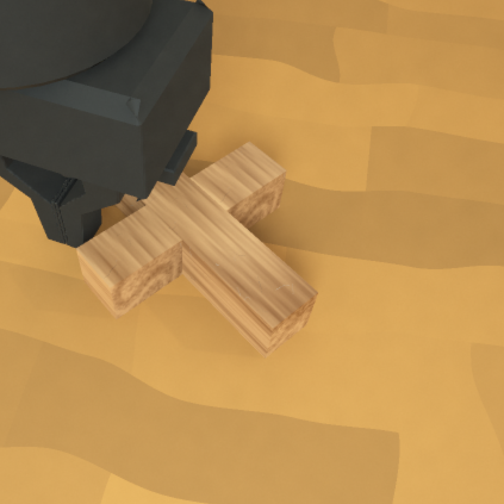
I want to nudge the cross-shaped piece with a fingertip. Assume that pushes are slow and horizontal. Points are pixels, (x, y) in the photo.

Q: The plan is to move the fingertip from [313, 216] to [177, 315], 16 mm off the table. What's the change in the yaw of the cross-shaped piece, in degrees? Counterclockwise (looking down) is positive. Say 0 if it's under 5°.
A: -46
